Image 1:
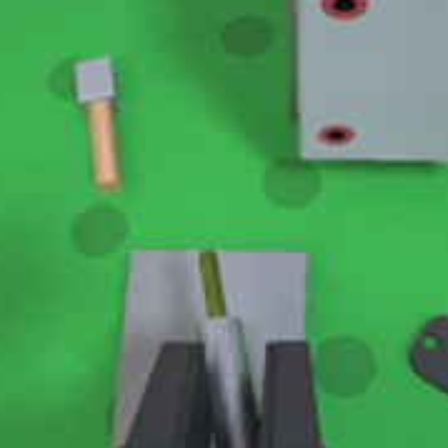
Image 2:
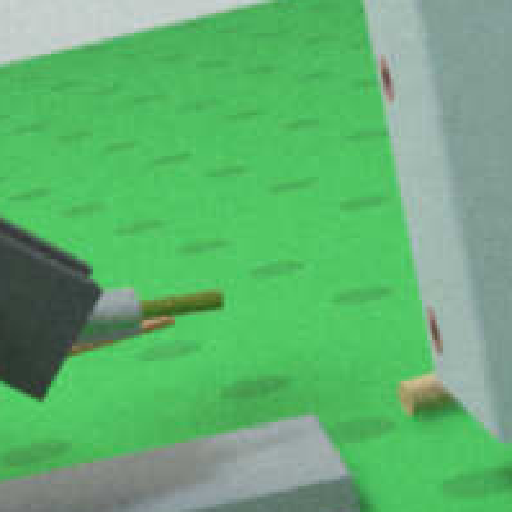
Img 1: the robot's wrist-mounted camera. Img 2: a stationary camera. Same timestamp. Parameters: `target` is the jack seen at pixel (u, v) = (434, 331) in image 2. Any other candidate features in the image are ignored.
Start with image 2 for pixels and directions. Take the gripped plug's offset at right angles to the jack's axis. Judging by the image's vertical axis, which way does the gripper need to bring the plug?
Down
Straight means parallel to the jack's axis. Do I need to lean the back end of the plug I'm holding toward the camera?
No.
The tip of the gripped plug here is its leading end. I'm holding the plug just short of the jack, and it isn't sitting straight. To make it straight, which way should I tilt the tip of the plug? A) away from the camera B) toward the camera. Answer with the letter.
B
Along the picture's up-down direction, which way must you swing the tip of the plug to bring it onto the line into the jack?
Upward
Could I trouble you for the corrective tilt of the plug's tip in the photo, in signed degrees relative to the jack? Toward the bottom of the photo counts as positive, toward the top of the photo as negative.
-4°
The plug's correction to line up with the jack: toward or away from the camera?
Toward
